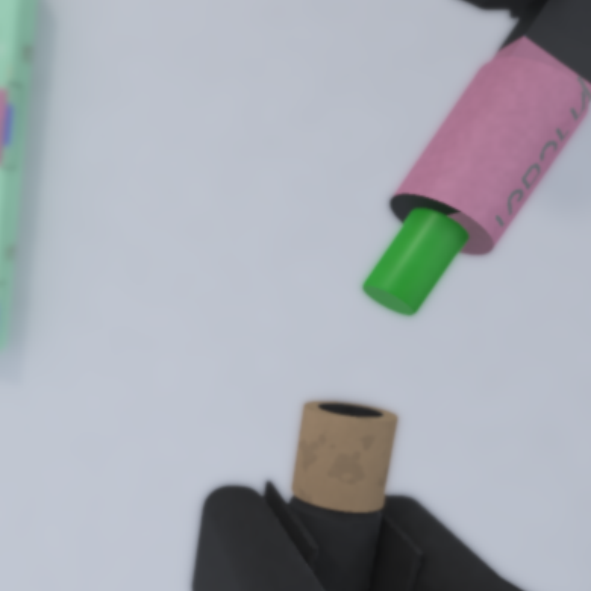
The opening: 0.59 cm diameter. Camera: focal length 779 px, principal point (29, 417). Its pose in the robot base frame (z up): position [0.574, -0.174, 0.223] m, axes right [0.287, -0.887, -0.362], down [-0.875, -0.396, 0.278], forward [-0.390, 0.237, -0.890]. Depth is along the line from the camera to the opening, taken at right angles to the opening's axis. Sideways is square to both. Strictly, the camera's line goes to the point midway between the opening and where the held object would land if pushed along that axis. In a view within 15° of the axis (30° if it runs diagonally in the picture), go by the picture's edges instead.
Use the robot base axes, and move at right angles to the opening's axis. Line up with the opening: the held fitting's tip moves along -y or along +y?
+y
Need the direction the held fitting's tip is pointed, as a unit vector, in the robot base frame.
[-0.92, 0.17, 0.35]
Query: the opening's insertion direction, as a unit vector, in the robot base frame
[-0.96, -0.27, 0.07]
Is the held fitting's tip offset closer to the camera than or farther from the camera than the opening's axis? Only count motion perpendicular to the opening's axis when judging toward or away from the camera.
Closer
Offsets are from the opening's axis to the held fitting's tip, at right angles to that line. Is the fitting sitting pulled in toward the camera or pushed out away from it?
Pulled in toward the camera, 3.5 mm.
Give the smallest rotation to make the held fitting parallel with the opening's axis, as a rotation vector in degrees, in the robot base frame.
[7, -16, 25]
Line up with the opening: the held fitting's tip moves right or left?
Left
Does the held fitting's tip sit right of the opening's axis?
Yes
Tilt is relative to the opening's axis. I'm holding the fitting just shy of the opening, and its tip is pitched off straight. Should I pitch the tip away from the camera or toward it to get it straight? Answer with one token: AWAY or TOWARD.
AWAY
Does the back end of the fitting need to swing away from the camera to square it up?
No
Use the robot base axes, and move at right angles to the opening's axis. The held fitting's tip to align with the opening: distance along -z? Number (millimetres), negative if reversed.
3.5
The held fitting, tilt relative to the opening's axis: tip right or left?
Left
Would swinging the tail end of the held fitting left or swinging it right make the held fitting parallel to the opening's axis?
Left
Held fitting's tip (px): (387, 301)
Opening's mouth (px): (350, 410)
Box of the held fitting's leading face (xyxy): [360, 284, 415, 317]
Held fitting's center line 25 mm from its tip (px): (555, 56)
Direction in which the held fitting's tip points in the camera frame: [-0.54, 0.83, 0.09]
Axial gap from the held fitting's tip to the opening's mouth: 11.0 mm
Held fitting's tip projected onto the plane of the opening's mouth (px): (367, 419)
